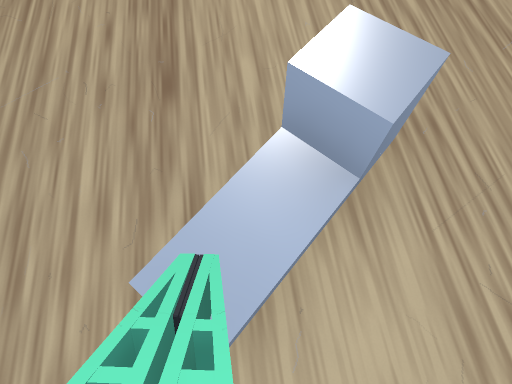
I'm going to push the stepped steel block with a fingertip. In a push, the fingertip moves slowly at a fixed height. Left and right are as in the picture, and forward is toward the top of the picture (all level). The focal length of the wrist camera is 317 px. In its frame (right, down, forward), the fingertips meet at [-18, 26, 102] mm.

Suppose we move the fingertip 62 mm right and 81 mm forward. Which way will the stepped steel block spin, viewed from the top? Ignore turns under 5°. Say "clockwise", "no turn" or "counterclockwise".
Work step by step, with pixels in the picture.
The push goes from [200, 271] to [358, 78].
In the picture, it goes mostly up.
The center of mass is at [311, 157]. Projected to the push's height, it's at [320, 126].
The push's line passes through the center of mass.
Pushing up, through the center of mass, slides it with almost no turn.
Answer: no turn
